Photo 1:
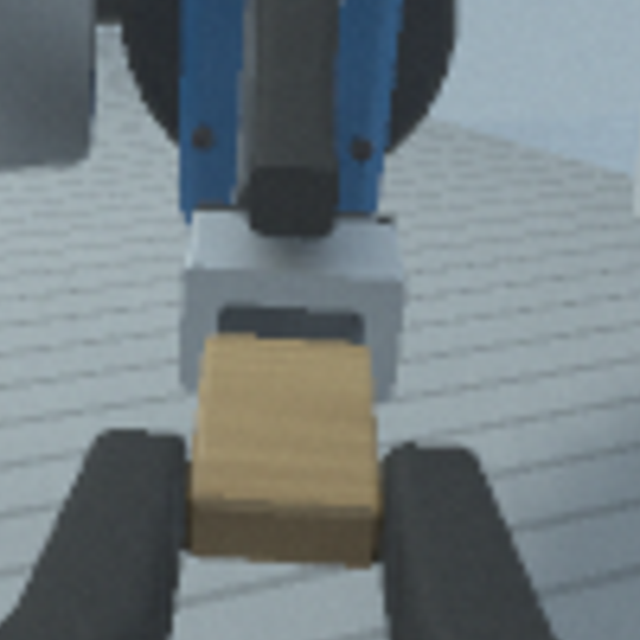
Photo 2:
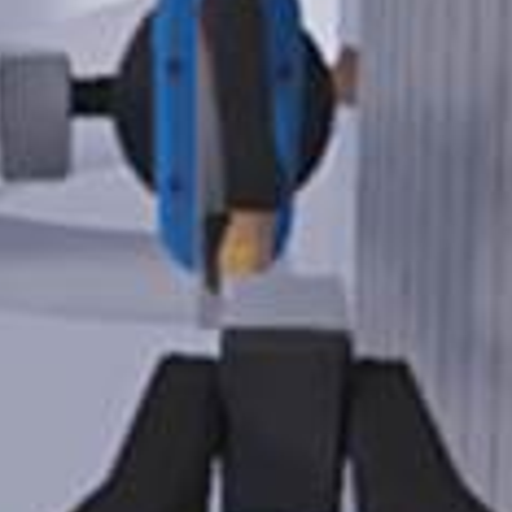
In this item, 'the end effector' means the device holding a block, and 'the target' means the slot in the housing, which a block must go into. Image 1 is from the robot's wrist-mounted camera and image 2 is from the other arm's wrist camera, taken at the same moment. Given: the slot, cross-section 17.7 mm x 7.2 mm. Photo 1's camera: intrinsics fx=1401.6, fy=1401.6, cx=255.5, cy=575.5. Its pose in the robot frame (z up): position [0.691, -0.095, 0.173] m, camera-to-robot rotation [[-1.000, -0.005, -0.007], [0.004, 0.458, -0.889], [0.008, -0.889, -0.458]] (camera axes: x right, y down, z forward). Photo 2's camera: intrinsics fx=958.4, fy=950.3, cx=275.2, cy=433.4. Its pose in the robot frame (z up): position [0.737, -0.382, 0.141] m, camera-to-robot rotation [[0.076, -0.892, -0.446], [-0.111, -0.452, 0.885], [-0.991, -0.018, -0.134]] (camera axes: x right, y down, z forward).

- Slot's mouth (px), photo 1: [290, 336]
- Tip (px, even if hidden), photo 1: [286, 364]
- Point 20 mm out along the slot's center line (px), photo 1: [289, 413]
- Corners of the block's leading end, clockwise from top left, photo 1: [212, 337], [363, 348], [358, 391], [210, 381]
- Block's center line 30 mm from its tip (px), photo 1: [283, 532]
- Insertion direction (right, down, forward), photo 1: [0.02, -0.55, 0.83]
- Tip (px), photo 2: [239, 300]
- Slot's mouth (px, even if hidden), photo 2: [282, 362]
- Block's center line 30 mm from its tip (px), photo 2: [254, 246]
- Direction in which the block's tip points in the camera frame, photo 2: [-0.06, 0.47, -0.88]
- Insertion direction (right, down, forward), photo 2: [0.00, 0.47, -0.88]
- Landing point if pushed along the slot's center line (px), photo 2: [234, 355]
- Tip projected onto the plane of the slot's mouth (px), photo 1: [287, 281]
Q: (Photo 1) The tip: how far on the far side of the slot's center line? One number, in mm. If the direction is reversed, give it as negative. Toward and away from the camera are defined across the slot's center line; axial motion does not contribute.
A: -7
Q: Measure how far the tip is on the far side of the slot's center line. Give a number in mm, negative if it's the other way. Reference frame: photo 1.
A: -7
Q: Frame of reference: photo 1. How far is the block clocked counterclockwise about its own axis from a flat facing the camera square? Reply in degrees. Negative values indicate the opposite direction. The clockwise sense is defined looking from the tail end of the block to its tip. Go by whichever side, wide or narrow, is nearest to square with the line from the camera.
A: -3
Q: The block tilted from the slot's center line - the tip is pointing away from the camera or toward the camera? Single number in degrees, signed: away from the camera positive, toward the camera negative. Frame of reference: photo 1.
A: -3
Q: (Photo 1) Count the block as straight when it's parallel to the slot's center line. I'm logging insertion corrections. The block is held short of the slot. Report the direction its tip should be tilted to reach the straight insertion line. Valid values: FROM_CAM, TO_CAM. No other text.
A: FROM_CAM
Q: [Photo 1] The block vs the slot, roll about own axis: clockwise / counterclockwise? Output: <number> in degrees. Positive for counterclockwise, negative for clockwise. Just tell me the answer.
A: 0
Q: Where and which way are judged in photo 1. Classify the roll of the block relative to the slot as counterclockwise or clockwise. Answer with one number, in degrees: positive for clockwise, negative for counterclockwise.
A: 0
